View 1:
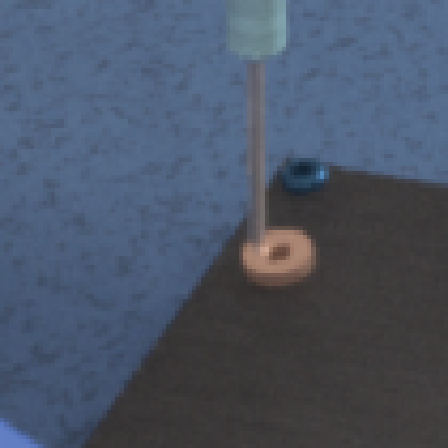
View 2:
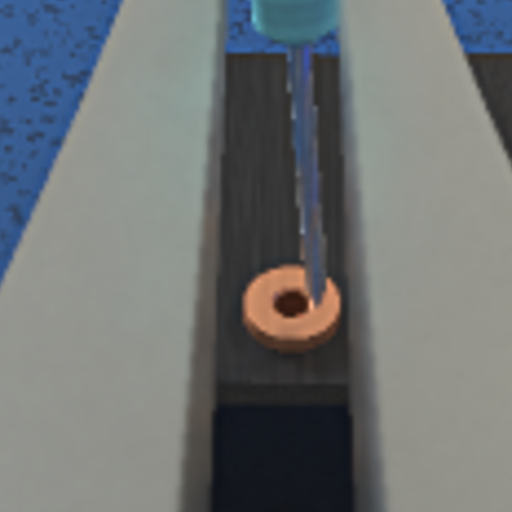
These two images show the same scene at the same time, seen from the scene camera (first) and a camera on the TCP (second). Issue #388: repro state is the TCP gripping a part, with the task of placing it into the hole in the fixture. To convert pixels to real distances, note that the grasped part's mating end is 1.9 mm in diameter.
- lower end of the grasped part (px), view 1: (256, 254)
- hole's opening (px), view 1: (277, 251)
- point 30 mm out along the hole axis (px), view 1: (240, 58)
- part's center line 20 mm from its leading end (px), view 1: (256, 126)
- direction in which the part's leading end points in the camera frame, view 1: [-0.11, 0.79, 0.60]
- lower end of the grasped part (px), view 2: (317, 309)
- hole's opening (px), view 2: (292, 302)
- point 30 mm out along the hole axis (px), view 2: (293, 66)
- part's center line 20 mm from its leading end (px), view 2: (305, 139)
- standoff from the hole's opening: 1 mm
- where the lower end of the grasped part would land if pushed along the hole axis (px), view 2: (317, 316)
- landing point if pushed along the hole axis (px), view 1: (257, 260)
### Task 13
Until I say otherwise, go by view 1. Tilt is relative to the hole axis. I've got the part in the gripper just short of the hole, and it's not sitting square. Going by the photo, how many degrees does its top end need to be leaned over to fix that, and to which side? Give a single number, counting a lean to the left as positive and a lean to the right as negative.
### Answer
8.4°
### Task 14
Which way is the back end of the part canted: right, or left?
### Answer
It's canted right.
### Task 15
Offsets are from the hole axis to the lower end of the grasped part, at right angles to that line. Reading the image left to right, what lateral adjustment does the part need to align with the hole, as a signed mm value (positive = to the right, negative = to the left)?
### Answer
+3 mm
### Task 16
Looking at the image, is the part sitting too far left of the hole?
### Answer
Yes
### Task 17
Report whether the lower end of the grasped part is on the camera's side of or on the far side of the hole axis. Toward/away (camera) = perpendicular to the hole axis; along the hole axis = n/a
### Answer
camera's side
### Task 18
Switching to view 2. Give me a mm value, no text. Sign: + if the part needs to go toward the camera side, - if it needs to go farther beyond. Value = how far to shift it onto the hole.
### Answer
-2
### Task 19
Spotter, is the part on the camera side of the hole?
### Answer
Yes
